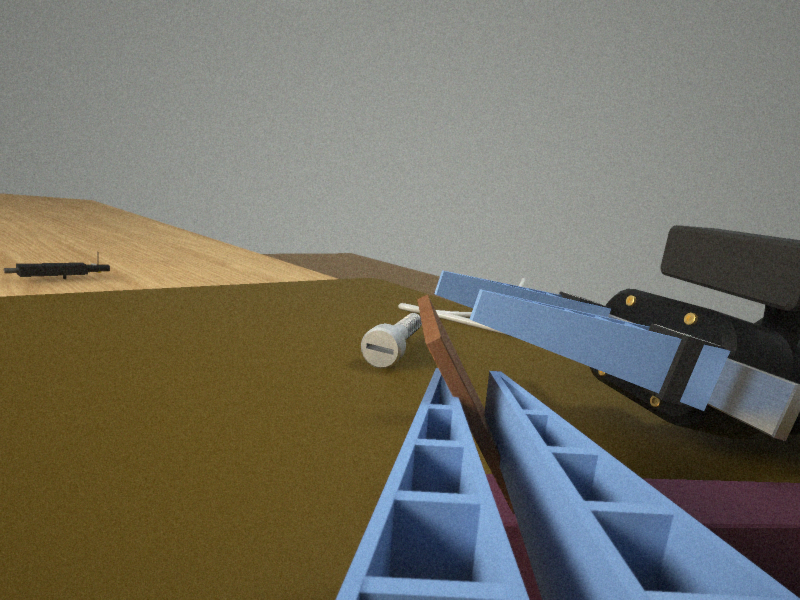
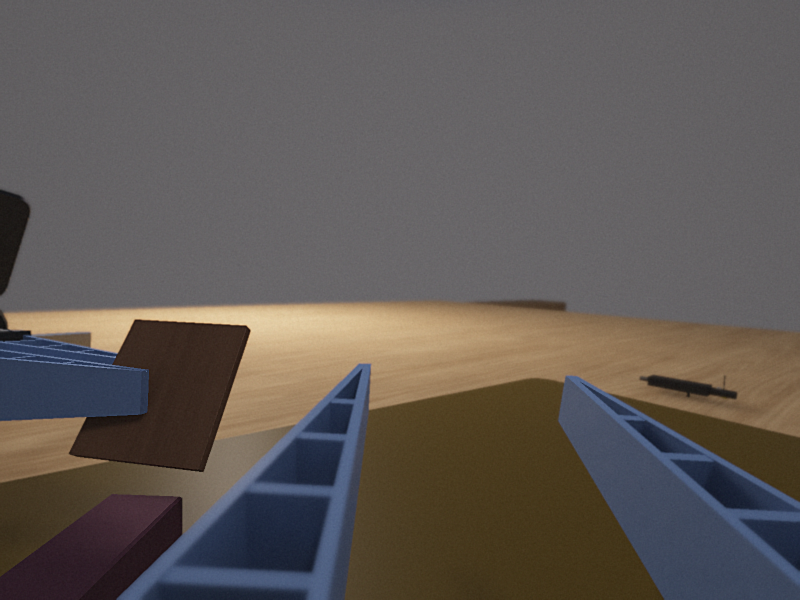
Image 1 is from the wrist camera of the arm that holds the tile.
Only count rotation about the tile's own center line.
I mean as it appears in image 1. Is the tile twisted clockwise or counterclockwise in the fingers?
counterclockwise
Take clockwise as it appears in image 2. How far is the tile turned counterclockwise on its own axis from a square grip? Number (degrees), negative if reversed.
-30.2
